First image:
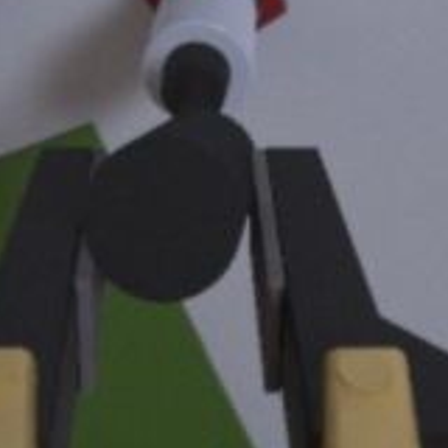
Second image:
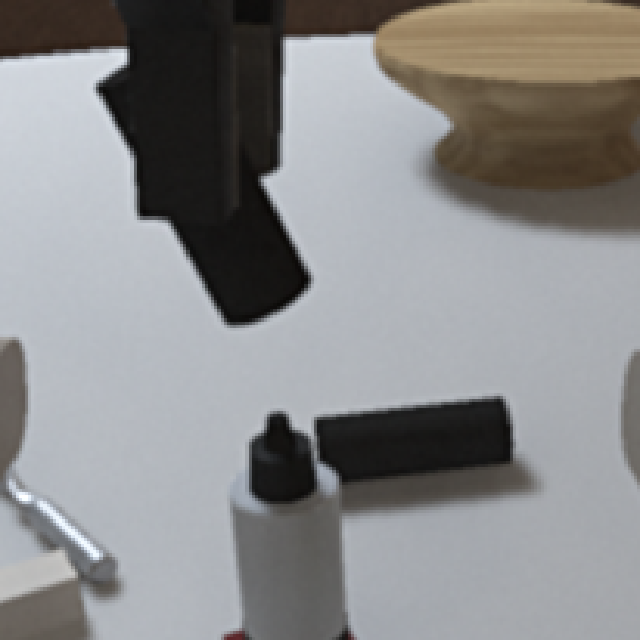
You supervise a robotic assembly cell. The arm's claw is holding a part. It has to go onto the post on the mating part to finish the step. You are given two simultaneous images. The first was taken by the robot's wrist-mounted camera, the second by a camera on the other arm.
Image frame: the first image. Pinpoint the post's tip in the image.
x=190, y=108
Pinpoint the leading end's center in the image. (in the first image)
x=202, y=166
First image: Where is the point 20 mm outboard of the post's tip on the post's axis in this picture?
x=179, y=170
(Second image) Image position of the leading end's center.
x=268, y=300
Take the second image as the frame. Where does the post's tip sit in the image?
x=277, y=417
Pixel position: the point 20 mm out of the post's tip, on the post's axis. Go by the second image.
x=268, y=312
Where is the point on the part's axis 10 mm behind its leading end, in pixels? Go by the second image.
x=240, y=249
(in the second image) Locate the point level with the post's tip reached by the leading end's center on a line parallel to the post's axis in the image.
x=277, y=407
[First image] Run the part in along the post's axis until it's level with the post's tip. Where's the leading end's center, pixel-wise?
x=211, y=104
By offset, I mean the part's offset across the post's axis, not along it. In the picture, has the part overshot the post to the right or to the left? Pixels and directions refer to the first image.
It has overshot to the right.
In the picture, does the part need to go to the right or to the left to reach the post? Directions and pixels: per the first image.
It needs to go to the left.
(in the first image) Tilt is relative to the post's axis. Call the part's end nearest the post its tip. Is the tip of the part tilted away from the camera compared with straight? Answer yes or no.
yes
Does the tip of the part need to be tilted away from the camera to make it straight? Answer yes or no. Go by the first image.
no
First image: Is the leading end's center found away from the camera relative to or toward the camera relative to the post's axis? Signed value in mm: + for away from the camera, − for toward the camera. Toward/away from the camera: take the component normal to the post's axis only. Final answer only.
-1.4
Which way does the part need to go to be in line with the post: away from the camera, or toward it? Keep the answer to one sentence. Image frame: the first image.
It needs to go away from the camera.
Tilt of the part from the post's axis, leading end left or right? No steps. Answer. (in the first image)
right
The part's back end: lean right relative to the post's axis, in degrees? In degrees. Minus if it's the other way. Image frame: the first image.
-4.7
